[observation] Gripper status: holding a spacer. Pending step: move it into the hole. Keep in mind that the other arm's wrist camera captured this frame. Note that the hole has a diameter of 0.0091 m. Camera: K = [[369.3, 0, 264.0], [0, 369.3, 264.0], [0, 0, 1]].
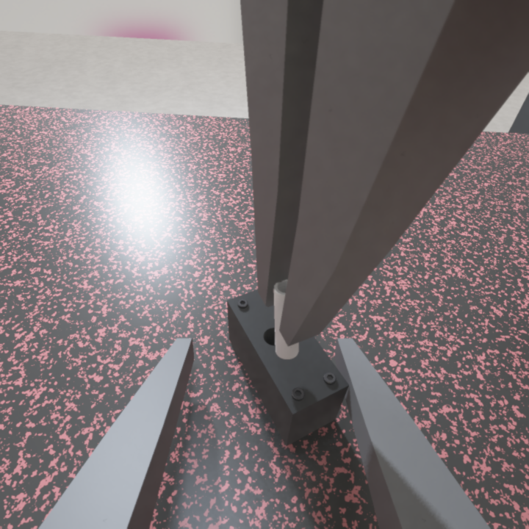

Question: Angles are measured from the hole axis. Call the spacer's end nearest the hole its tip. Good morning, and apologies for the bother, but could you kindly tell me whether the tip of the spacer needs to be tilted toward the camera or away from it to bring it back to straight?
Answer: Away
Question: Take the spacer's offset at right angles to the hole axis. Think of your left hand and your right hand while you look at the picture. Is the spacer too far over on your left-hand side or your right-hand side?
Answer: It's too far over on the right-hand side.
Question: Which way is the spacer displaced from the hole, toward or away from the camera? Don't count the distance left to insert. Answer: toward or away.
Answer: toward
